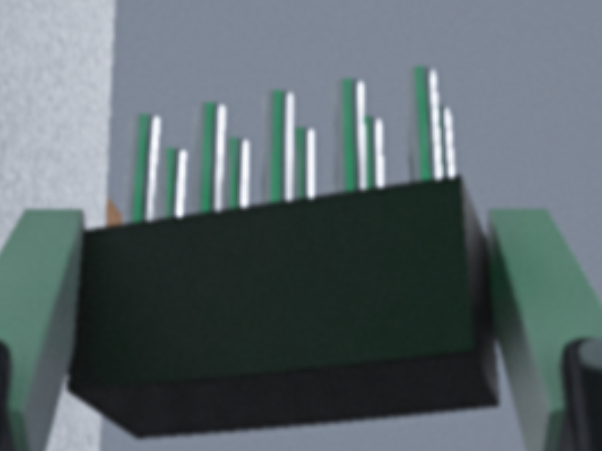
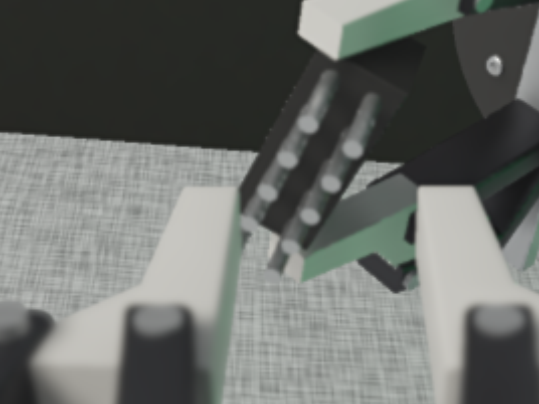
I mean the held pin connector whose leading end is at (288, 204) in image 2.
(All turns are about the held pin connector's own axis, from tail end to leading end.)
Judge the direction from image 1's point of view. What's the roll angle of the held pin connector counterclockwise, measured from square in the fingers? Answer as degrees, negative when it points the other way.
18
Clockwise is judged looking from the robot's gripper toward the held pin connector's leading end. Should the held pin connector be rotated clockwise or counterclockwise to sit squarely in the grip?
Clockwise
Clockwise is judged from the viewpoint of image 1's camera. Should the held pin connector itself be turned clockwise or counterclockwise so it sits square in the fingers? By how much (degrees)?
Clockwise, 18°
